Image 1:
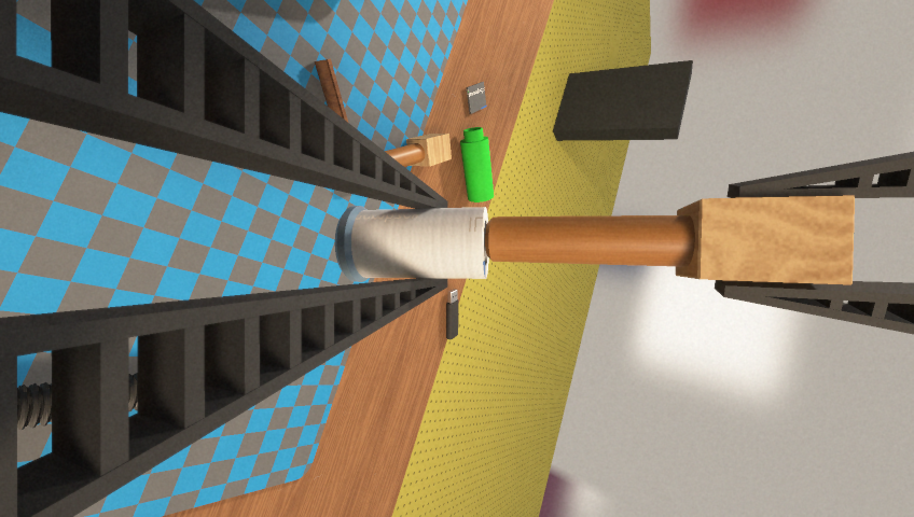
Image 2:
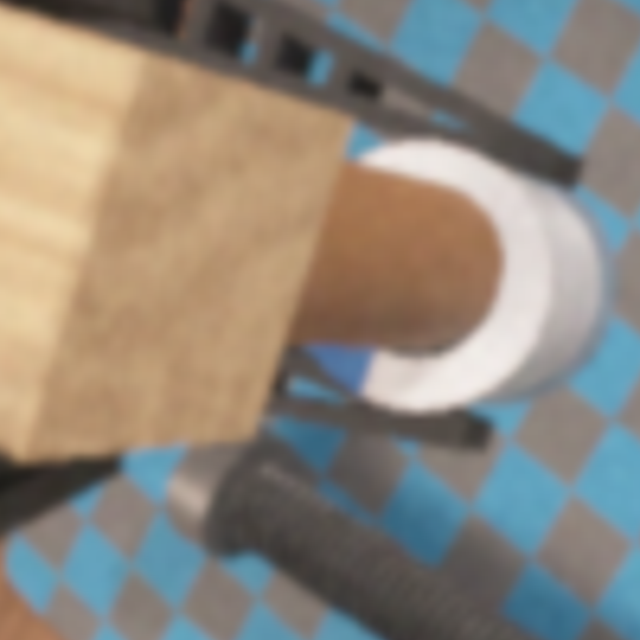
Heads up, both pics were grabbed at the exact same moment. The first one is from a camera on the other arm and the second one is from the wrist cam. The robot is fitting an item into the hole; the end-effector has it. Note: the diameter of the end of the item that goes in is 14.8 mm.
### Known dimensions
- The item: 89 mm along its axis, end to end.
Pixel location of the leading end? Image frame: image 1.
(488, 239)
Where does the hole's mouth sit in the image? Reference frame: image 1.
(485, 243)
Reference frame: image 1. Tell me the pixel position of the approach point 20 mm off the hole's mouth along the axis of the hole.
(548, 242)
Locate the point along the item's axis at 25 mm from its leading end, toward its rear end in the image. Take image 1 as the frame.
(567, 239)
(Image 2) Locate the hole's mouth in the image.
(417, 276)
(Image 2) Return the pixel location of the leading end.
(429, 265)
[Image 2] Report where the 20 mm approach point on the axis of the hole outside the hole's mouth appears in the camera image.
(371, 271)
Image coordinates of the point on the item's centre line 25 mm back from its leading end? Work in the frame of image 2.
(333, 252)
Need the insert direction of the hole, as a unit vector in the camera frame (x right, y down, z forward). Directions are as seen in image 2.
[0.28, -0.03, 0.96]
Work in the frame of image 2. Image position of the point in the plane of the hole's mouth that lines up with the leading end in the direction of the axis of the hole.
(431, 265)
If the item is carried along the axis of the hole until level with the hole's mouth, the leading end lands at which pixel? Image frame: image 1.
(486, 239)
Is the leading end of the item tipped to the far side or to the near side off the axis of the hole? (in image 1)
far side
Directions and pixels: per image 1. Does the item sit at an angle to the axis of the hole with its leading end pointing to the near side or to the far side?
far side
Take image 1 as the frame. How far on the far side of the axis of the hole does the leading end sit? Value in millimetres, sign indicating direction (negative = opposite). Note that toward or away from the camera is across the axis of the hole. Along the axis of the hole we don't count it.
0.9
